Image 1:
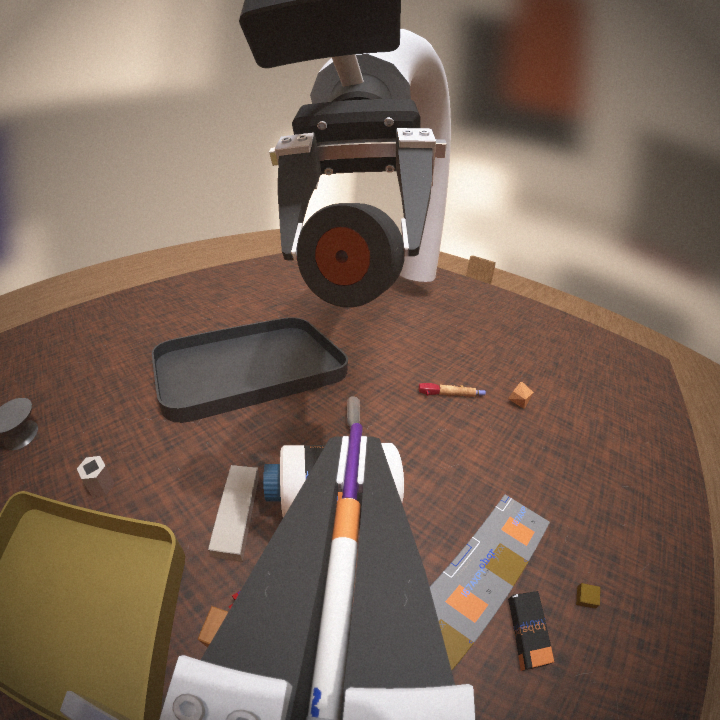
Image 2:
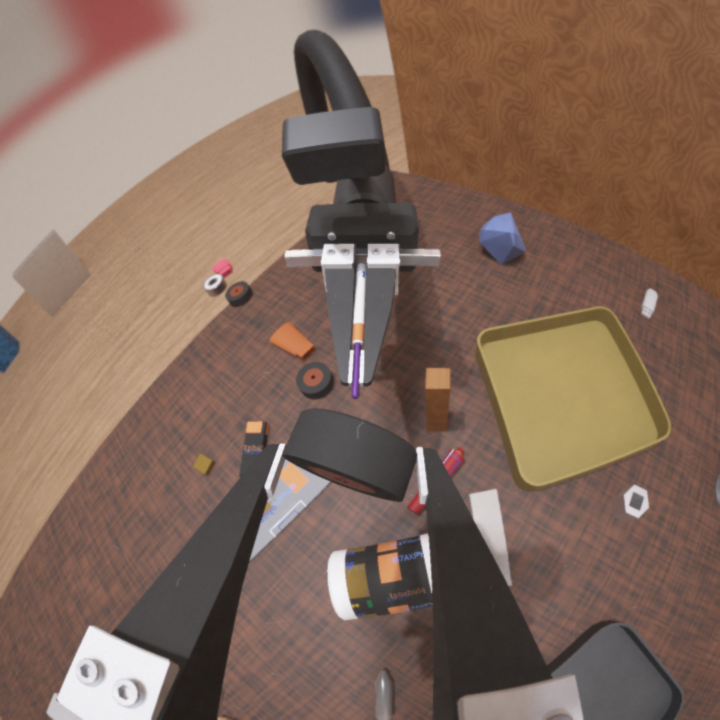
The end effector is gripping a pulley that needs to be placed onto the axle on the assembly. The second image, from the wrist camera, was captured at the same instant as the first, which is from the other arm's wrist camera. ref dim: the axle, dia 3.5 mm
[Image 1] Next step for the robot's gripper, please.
Swing the pulley's rear end 18° left, pivoting on its leading end. Shift the pulley 15.0 mm right and 40.9 mm away from the camera. Then slide it straight on.
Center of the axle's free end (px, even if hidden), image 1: (356, 426)
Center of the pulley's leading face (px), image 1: (341, 256)
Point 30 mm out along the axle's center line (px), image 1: (362, 374)
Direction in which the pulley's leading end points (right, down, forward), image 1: [-0.38, 0.41, -0.83]
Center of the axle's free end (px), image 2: (355, 398)
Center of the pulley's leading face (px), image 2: (358, 435)
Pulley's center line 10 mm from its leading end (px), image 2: (346, 467)
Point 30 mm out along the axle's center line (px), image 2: (351, 464)
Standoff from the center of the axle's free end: 32.7 mm
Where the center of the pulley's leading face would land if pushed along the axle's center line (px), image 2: (362, 341)
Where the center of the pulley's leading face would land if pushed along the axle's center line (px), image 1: (327, 284)

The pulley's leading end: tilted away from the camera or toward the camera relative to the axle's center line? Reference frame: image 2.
Toward

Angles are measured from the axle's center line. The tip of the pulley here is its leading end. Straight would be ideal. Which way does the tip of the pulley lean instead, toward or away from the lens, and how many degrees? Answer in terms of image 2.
Toward the lens, 5°
